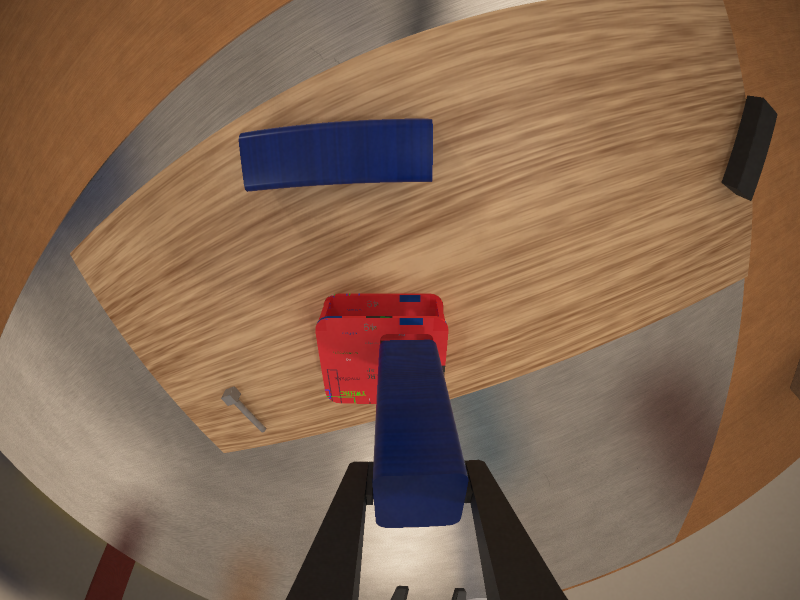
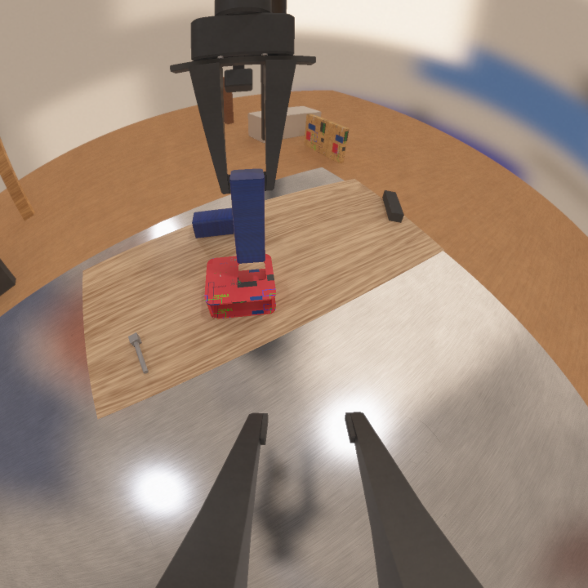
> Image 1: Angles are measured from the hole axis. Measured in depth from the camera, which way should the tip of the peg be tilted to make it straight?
Toward the camera

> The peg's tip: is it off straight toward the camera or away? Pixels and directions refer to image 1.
Away, by 8°.

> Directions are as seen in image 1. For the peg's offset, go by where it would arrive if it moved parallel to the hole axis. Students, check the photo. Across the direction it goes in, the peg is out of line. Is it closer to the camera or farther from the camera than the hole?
Closer
